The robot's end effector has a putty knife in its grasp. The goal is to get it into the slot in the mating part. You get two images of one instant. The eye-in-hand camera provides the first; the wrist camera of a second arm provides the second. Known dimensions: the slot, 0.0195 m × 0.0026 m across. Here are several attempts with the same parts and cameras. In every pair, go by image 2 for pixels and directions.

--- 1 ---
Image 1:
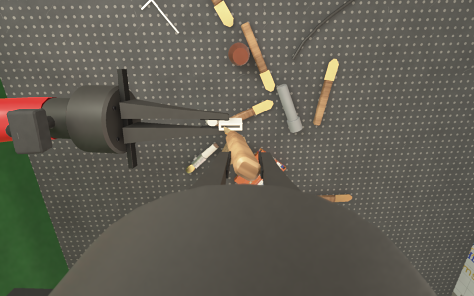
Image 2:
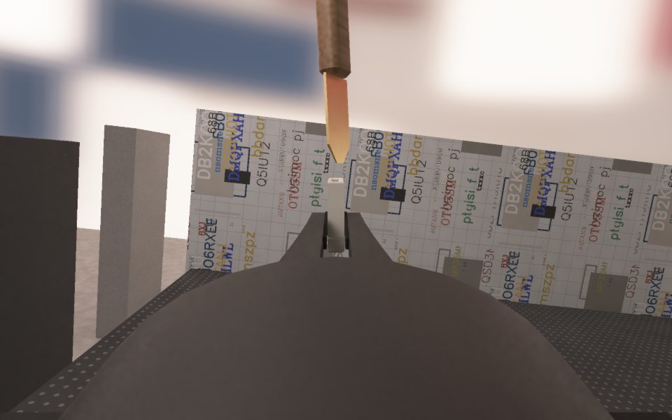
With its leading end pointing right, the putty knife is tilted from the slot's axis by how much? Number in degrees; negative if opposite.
3
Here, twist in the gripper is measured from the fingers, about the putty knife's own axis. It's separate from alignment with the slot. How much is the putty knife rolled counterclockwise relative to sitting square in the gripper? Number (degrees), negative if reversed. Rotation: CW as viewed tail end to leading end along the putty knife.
-31
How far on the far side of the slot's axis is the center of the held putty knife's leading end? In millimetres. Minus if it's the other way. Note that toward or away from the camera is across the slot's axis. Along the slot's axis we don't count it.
0.5
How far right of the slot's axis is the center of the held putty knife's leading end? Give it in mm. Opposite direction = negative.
1.7
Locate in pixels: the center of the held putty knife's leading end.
[339, 163]
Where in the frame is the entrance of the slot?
[336, 179]

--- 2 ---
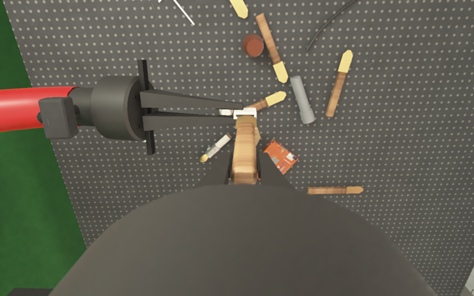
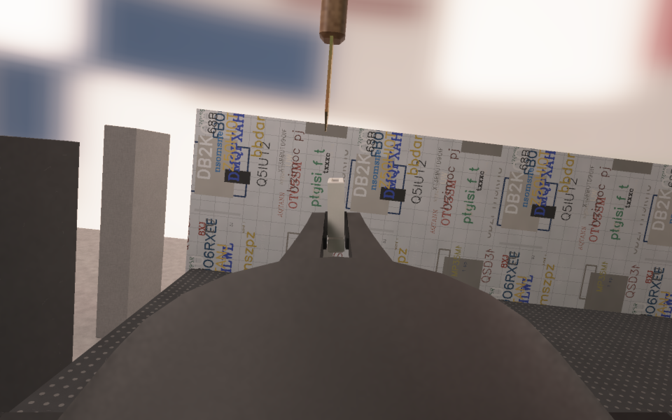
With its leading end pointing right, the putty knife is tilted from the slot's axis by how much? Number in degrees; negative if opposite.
-4
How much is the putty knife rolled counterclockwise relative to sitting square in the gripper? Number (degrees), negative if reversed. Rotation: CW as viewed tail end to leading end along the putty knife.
0
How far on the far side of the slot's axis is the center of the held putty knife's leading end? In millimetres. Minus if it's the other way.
1.6
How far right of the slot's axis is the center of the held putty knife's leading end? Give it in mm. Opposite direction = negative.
-4.7
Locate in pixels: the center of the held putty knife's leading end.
[325, 131]
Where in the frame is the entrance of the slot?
[336, 179]

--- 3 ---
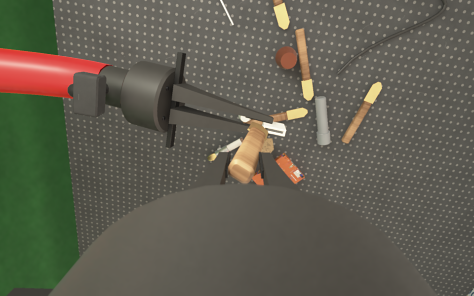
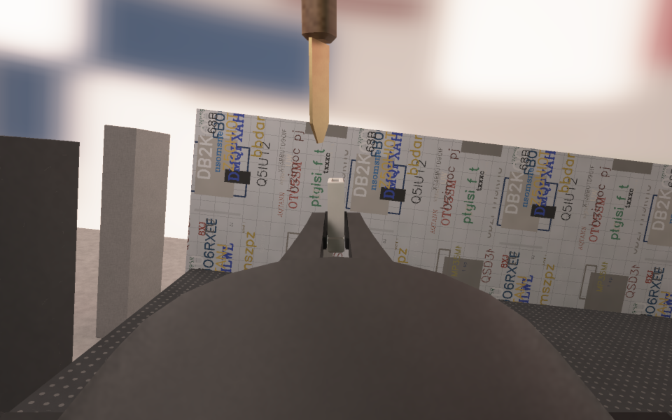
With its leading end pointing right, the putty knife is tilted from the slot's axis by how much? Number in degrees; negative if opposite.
0
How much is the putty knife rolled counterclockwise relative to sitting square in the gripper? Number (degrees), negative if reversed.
-31
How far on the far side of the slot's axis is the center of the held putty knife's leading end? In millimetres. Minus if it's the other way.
-15.5
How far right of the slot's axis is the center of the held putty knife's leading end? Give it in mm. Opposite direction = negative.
-6.8
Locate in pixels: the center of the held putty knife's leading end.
[320, 142]
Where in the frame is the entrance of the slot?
[336, 179]

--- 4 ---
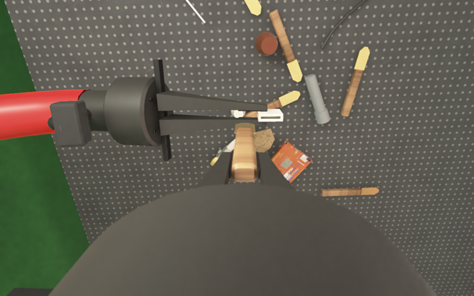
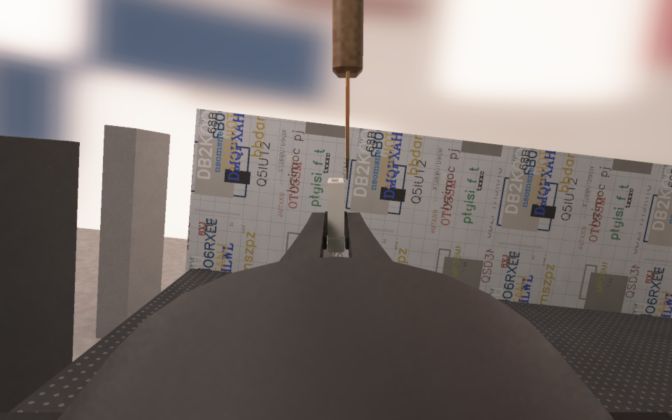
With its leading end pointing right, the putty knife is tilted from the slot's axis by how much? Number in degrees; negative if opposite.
0
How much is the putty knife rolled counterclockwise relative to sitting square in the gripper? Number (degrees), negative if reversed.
0
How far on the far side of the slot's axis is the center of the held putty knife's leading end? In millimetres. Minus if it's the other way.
-25.5
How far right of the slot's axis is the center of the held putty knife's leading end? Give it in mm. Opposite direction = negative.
4.6
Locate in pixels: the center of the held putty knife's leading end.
[347, 178]
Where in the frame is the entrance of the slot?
[336, 179]

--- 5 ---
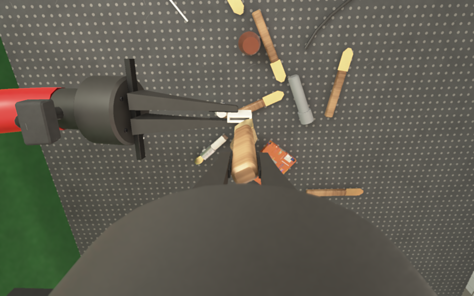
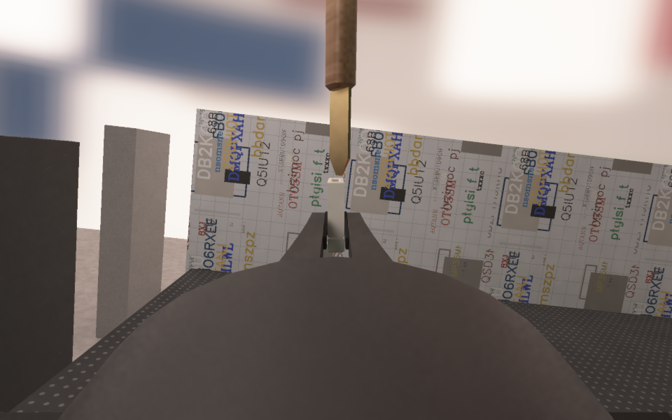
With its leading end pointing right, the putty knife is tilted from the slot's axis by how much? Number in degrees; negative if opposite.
-1
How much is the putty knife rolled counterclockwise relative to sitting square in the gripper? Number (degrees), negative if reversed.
27
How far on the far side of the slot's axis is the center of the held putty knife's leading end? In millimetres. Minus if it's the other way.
3.8
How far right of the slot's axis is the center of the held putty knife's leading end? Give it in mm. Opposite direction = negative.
1.5
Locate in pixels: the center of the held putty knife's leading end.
[339, 175]
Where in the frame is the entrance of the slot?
[336, 179]
